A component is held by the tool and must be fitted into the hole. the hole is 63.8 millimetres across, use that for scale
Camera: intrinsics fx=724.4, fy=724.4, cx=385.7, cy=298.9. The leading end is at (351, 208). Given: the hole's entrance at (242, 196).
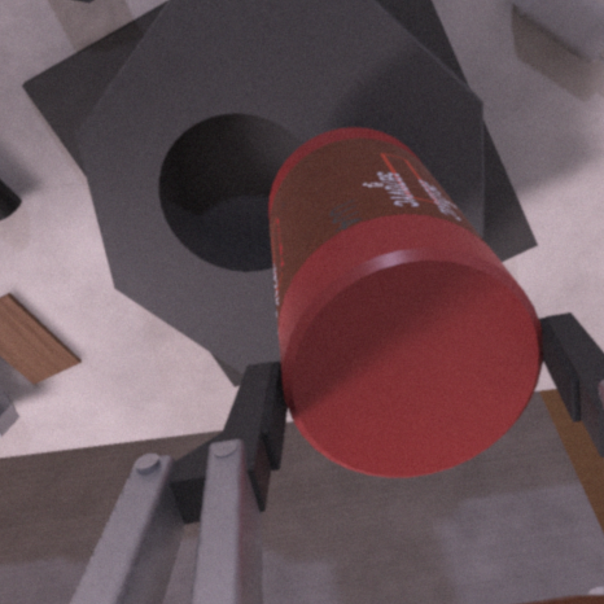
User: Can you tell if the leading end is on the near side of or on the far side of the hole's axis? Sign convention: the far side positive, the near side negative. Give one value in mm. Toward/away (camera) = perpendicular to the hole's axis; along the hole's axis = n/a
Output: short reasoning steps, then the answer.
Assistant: Leading end at (351, 208), hole at (242, 196)
Gap along the axis ≈ 18.1 mm
Pushed straight in, it lands at (351, 194)
Its miss has a component of 25.8 px to the near side
Scale that way ≈ 2.46 px/mm
Offset = 25.8 / 2.46 = 10.5 mm
Final answer: -10.5

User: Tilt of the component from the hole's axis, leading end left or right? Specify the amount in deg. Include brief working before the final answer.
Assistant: Leading end at (351, 208)
50 mm back along its center line: (372, 261)
If it were straight, that would be at (353, 260)
The difference has a component of 19.3 px right
At about 3.24 px/mm, that's 19.3 / 3.24 = 6.0 mm
Its rear end leans asin(6.0 / 50) = 7° that way, so its leading end points left
Final answer: 7° left
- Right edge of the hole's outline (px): (322, 214)
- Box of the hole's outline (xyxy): [158, 113, 324, 271]
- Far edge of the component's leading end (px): (335, 277)
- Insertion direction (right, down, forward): [-0.05, -0.43, 0.90]
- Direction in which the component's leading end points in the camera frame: [-0.17, -0.43, 0.89]
